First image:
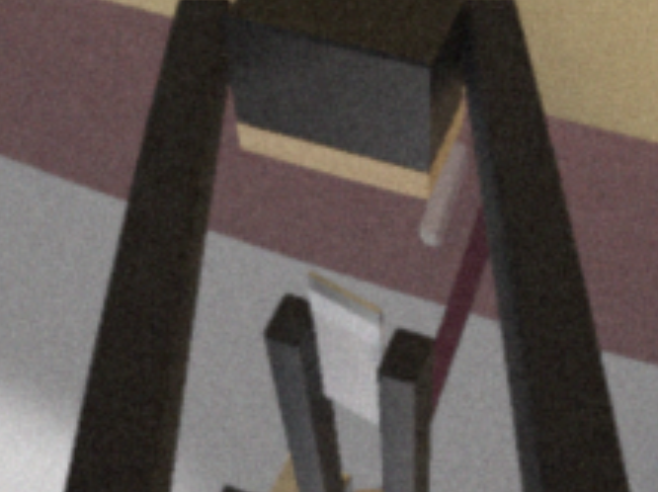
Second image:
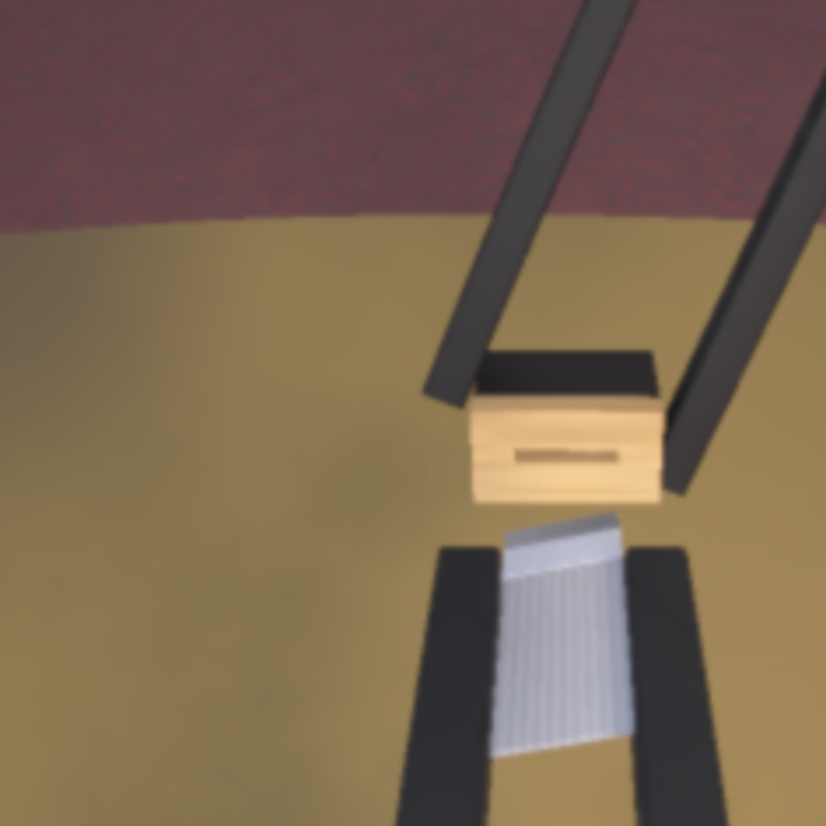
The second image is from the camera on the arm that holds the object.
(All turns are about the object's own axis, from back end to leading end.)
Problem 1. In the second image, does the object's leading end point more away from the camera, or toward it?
away
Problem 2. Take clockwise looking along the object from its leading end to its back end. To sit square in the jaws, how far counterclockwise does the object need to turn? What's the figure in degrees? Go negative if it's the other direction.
13
